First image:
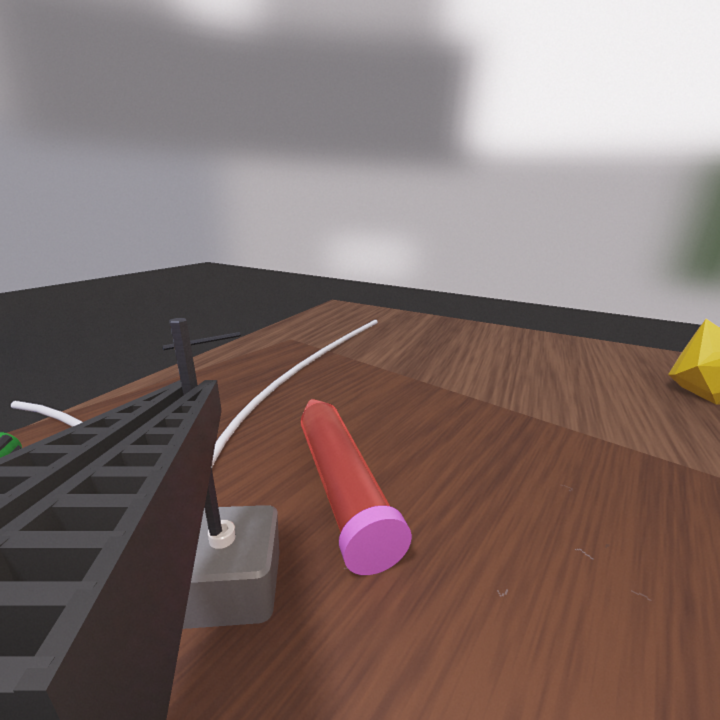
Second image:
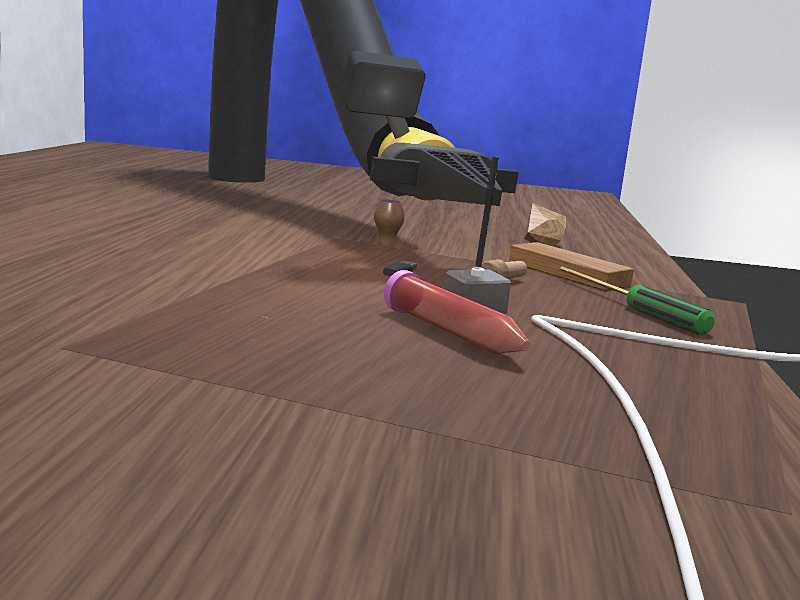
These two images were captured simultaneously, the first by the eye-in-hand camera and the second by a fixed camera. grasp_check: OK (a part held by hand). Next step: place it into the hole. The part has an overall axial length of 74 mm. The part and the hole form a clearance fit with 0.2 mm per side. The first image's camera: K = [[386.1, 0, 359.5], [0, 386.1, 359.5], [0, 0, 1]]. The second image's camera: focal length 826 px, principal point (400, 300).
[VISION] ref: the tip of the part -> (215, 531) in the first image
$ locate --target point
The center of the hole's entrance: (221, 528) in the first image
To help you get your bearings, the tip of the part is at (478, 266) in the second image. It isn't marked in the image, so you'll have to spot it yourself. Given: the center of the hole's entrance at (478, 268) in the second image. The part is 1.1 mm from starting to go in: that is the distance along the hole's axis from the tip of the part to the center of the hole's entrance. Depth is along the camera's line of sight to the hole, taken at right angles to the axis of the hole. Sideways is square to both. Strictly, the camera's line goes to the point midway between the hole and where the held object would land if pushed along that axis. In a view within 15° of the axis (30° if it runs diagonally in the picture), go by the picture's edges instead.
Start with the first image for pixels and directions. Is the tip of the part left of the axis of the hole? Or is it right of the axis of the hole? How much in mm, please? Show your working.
Bottom at (215, 531), hole at (221, 528)
Gap along the axis ≈ 1.1 mm
Pushed straight in, it lands at (216, 534)
Its miss has a component of 5.8 px left
Scale that way ≈ 3.21 px/mm
Offset = 5.8 / 3.21 = 1.8 mm
=> 1.8 mm left
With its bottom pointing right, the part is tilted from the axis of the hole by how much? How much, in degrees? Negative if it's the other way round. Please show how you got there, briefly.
Bottom at (215, 531)
50 mm back along its center line: (192, 399)
If it were straight, that would be at (198, 400)
The difference has a component of 6.4 px left
At about 3.78 px/mm, that's 6.4 / 3.78 = 1.7 mm
Its top leans asin(1.7 / 50) = 2° that way, so its bottom points right
=> +2
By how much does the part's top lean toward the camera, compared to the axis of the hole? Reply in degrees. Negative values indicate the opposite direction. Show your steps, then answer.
If it were straight, the part would be seen about 46° from end-on
It's seen about 48° from end-on
Its top leans 48 - 46 = 2° away from the camera, so its bottom points toward the camera
=> -2
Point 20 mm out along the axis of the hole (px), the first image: (215, 481)
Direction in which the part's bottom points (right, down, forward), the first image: [0.00, 0.93, 0.37]
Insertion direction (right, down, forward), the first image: [-0.04, 0.93, 0.38]
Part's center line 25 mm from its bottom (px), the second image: (484, 229)
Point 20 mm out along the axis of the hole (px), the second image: (481, 239)
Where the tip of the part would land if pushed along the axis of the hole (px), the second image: (478, 267)
